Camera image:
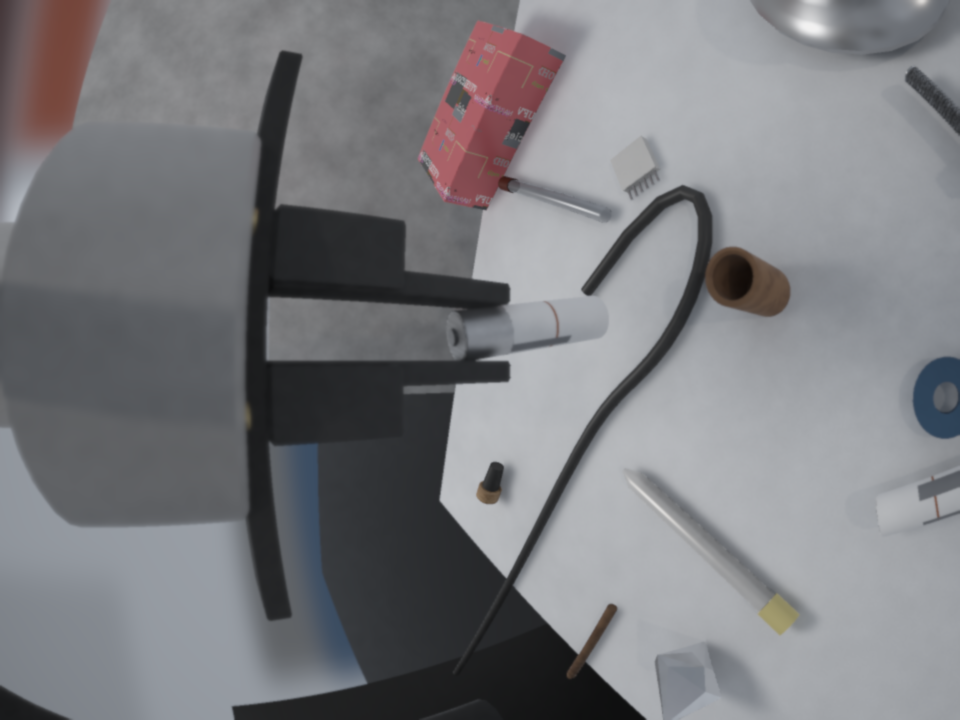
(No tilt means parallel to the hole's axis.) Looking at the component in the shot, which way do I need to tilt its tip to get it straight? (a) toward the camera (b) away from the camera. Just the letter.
b
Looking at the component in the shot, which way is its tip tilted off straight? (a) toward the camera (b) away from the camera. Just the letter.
a
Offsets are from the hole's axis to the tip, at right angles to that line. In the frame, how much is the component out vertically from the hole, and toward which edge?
21.8 mm, toward the bottom edge
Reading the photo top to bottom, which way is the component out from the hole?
Toward the bottom
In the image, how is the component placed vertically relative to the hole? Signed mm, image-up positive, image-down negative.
-21.8 mm
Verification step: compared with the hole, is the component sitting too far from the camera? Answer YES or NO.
YES
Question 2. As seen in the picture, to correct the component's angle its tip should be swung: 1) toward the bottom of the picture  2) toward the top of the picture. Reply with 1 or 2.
1
